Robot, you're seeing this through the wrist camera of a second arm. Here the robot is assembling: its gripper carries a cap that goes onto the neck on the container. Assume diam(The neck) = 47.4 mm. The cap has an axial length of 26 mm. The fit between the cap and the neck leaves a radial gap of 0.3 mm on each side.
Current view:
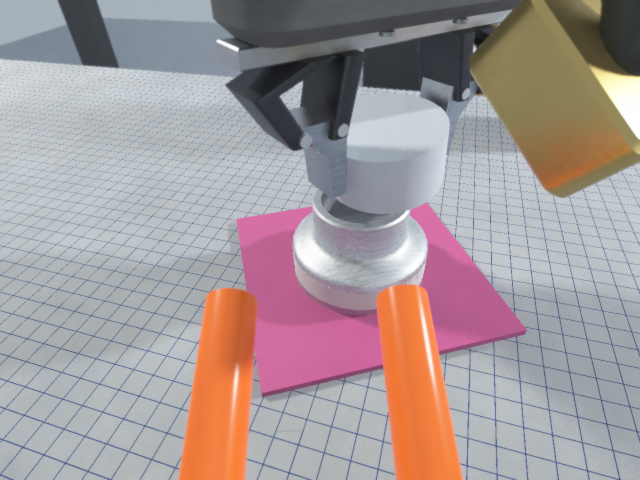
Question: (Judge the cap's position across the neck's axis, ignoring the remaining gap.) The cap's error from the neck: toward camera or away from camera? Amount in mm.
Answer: Toward camera, 3.4 mm.
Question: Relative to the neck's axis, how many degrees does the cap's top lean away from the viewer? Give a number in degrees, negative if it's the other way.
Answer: -7
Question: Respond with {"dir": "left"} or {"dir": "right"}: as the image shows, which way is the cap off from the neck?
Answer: {"dir": "right"}
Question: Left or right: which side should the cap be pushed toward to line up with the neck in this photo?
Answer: left
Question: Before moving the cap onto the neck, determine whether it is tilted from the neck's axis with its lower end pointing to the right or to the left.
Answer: right
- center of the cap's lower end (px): (383, 175)
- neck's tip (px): (361, 198)
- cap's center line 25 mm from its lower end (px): (383, 125)
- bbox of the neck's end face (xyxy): [314, 174, 409, 227]
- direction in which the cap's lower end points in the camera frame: [0.12, 0.68, 0.72]
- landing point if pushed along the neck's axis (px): (381, 203)
